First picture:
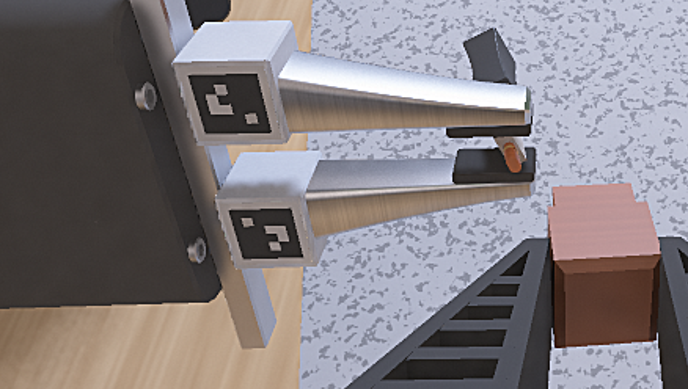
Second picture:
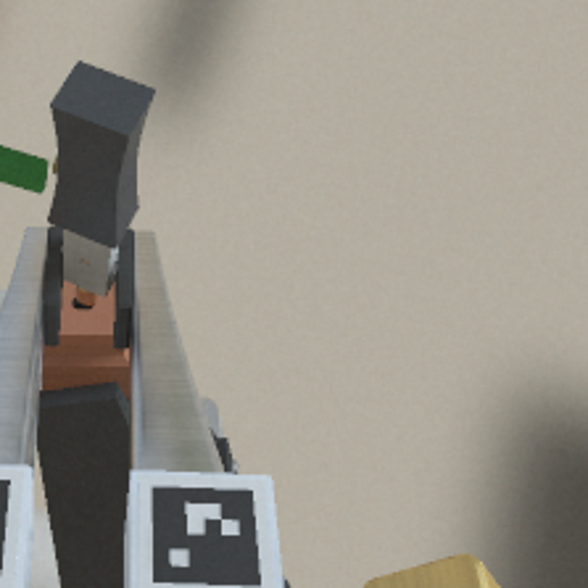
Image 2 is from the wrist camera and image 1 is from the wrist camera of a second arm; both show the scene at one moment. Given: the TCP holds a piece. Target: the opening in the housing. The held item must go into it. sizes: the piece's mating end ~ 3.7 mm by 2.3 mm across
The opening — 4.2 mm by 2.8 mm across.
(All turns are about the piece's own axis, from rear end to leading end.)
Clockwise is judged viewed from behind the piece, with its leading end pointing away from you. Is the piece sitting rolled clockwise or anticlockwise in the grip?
clockwise

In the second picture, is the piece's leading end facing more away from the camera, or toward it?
away

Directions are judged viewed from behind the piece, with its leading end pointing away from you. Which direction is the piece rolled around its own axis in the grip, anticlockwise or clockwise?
clockwise

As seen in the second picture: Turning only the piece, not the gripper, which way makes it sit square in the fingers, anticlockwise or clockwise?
anticlockwise

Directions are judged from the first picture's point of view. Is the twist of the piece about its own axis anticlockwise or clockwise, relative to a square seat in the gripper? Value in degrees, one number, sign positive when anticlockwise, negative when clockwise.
23.1
